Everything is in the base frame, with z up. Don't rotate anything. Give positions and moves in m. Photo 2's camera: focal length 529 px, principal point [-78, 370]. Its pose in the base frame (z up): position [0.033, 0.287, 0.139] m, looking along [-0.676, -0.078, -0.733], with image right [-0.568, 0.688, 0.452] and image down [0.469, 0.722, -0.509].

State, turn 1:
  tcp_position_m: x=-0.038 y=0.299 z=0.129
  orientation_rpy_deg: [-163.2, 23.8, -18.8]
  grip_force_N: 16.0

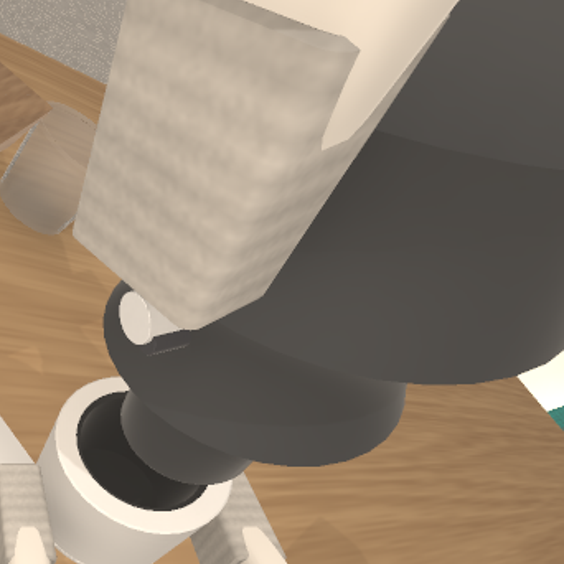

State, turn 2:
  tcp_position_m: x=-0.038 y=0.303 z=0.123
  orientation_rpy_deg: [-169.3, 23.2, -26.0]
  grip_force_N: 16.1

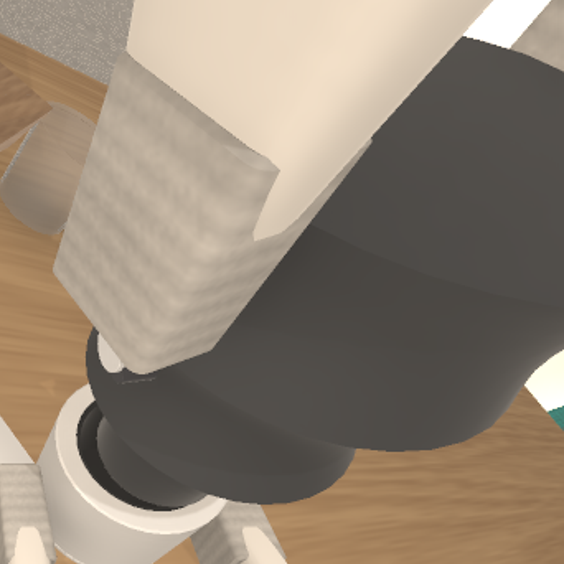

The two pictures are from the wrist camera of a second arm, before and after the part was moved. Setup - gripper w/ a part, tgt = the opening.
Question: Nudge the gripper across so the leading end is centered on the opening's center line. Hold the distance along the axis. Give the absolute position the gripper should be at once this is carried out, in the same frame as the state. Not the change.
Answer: x=-0.039 y=0.301 z=0.123
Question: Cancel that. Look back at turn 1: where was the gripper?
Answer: x=-0.038 y=0.299 z=0.129
